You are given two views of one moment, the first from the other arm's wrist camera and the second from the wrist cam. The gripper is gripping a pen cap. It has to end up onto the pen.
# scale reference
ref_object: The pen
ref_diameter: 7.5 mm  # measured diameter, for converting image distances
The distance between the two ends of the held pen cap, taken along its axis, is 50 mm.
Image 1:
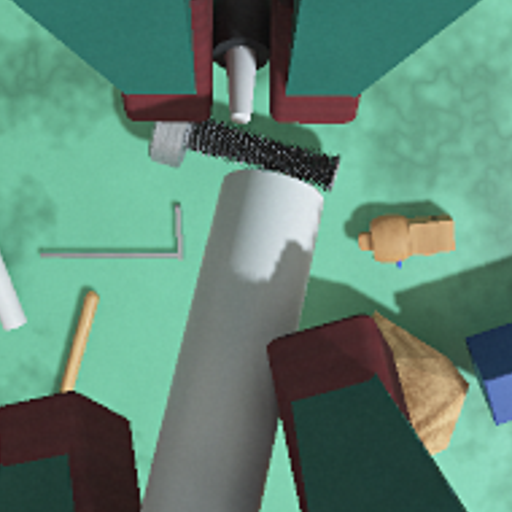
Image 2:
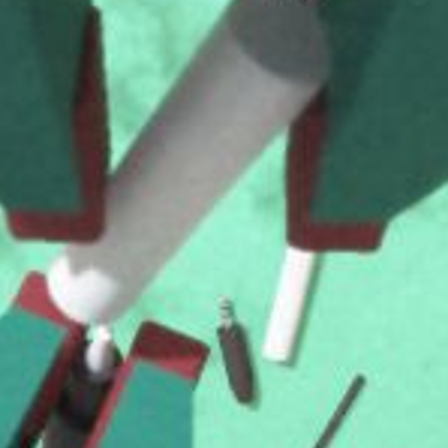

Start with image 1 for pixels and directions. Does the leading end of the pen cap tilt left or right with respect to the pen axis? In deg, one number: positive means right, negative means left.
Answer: 13
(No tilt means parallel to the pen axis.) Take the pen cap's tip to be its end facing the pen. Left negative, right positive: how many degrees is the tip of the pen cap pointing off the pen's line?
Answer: 13°
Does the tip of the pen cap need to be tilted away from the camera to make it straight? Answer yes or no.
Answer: yes
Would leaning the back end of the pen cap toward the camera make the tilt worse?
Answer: No
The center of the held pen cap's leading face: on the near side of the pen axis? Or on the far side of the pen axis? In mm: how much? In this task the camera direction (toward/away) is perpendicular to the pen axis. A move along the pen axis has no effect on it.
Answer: 1.0 mm to the far side
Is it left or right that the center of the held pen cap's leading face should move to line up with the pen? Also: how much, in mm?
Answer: 3.6 mm left
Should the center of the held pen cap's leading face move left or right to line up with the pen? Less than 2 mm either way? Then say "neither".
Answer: Left
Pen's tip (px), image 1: [240, 118]
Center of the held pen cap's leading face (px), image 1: [273, 190]
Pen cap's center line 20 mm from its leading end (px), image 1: [232, 370]
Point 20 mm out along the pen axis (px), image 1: [239, 287]
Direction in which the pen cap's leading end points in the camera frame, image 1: [0.19, -0.85, 0.49]
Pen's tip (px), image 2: [106, 332]
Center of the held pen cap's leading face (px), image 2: [90, 286]
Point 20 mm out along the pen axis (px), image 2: [125, 257]
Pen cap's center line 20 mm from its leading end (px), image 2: [151, 205]
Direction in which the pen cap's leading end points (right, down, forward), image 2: [-0.50, 0.54, 0.68]
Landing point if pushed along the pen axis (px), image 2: [83, 316]
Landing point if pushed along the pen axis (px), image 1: [272, 123]
